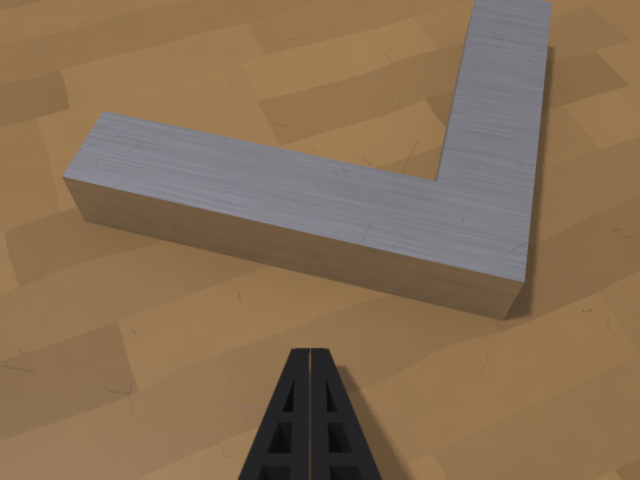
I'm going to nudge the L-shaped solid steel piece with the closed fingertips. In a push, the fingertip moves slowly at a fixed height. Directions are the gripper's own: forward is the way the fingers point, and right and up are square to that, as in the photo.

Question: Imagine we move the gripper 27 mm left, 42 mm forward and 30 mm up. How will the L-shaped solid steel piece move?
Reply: It slides, and turns clockwise by about 15° (seen from above).
